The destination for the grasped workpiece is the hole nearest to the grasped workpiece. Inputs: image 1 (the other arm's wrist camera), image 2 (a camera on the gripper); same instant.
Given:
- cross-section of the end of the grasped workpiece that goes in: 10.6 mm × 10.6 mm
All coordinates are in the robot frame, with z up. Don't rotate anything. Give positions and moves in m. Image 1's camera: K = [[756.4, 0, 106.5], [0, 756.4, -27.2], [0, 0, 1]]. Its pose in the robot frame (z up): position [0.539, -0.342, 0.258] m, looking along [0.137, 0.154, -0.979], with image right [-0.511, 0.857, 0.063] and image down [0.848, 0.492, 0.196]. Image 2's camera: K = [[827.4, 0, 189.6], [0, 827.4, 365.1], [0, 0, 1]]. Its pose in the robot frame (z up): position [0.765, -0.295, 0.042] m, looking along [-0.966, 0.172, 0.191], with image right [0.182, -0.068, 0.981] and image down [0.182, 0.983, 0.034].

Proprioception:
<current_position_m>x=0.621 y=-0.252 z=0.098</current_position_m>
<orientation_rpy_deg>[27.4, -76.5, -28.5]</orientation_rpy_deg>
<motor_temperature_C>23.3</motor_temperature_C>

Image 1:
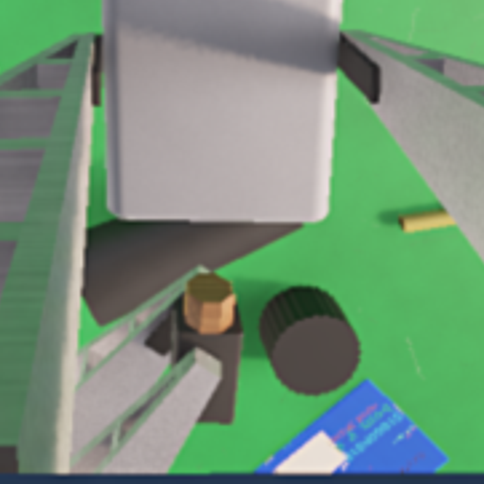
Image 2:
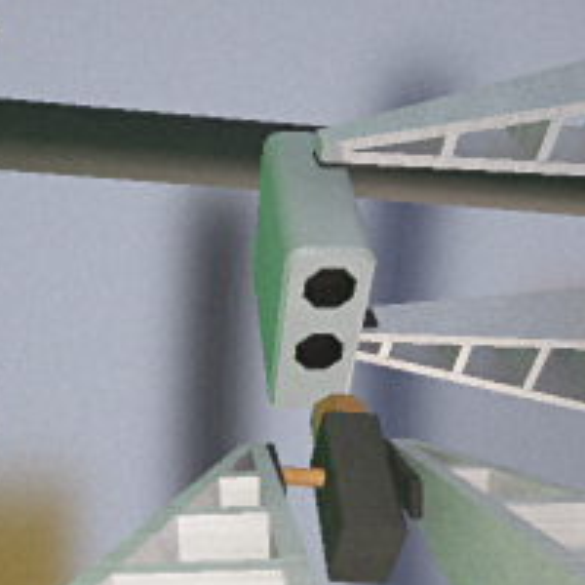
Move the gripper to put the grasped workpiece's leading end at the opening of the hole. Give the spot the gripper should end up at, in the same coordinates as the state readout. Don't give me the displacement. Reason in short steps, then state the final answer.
Now at x=0.621 y=-0.252 z=0.098
Move by x=-0.022 y=-0.009 z=0.003
x: 0.621 - 0.022 = 0.599
y: -0.252 - 0.009 = -0.261
z: 0.098 + 0.003 = 0.101
Answer: x=0.599 y=-0.261 z=0.101
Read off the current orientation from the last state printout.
[27.4, -76.5, -28.5]
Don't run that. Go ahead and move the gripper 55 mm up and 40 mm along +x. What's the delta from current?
x=0.040 y=0.000 z=0.055
